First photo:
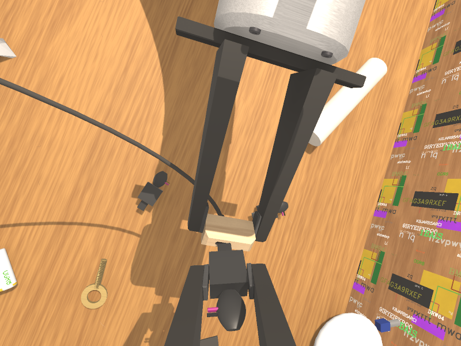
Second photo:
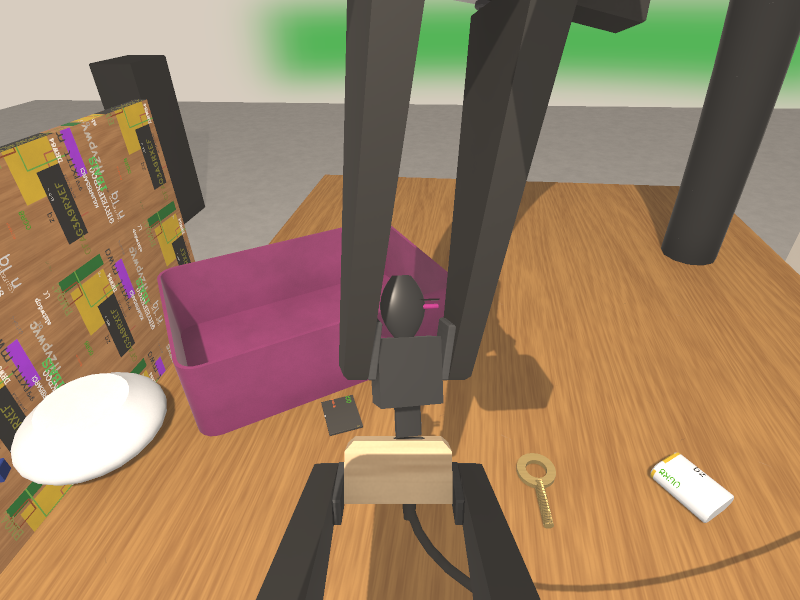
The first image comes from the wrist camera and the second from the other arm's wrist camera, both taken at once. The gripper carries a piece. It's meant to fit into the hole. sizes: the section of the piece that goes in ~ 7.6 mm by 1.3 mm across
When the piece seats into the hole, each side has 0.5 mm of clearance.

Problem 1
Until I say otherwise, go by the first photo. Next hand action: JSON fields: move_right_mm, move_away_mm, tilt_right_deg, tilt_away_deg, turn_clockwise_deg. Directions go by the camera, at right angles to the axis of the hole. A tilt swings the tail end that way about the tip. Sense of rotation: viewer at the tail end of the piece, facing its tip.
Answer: {"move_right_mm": -0.5, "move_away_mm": 1.2, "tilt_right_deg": -2, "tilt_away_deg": -1, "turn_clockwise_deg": 14}

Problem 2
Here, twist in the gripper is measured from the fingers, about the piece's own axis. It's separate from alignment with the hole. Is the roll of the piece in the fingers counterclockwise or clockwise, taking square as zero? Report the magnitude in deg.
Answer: Clockwise, 3°
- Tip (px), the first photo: (224, 243)
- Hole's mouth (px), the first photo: (223, 244)
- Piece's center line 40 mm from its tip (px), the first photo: (232, 318)
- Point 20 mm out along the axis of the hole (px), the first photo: (224, 276)
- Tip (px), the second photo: (408, 436)
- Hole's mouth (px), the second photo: (409, 438)
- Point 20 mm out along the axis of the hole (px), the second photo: (409, 366)
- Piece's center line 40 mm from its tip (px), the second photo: (402, 292)
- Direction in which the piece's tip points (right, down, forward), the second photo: [0.05, 1.00, -0.06]
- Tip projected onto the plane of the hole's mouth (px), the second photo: (408, 439)
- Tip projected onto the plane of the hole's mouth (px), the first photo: (224, 242)

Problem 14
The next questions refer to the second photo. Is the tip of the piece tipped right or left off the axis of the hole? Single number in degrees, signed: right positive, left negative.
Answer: 3

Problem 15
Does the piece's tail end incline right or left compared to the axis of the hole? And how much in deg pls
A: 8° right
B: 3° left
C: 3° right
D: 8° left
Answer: B
